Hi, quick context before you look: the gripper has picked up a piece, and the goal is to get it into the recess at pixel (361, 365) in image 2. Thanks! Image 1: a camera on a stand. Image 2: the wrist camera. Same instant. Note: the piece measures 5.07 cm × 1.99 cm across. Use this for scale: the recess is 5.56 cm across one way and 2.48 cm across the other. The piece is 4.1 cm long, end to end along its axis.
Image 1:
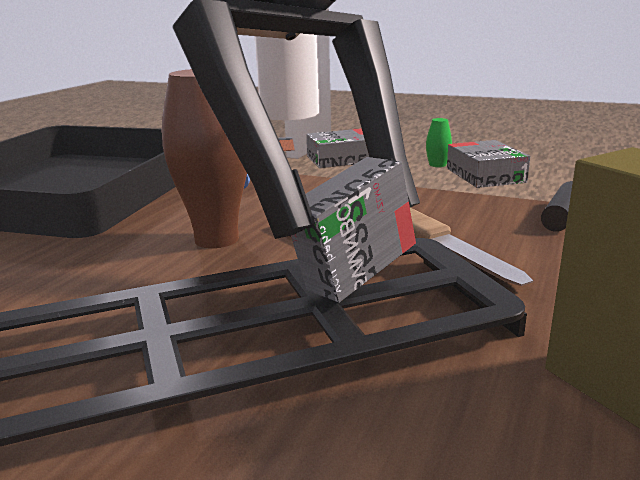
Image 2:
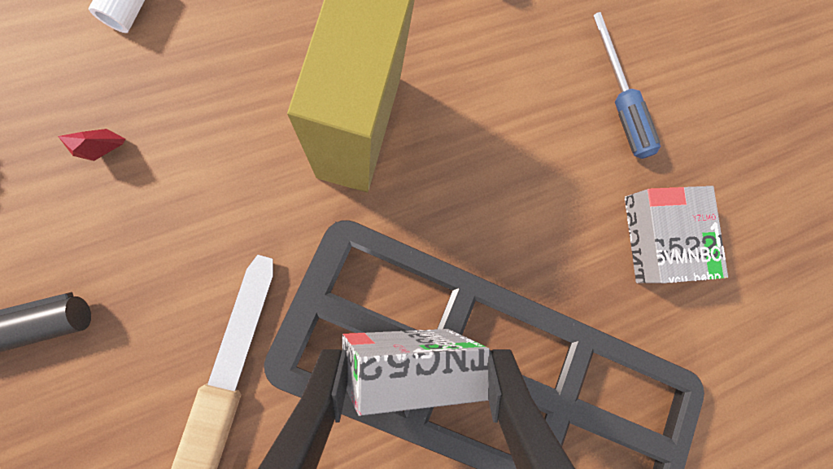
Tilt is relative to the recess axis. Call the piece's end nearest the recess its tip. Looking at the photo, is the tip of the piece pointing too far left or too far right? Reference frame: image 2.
It's pointing too far left.
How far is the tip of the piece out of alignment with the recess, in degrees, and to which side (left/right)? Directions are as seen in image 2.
11.7 degrees, left
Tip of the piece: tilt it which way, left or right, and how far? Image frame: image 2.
11.7° to the right
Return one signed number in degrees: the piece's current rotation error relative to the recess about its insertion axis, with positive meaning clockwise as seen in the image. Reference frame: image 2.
-23.1
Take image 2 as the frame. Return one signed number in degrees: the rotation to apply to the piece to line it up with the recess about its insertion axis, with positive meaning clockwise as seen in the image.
23.1
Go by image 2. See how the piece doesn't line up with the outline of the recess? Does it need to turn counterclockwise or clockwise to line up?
clockwise
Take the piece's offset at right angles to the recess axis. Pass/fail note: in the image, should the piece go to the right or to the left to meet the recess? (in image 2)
To the left
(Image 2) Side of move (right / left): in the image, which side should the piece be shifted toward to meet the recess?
Left
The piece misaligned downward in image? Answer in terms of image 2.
No
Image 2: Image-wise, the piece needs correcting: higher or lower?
Lower
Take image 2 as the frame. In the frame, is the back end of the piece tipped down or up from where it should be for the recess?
down
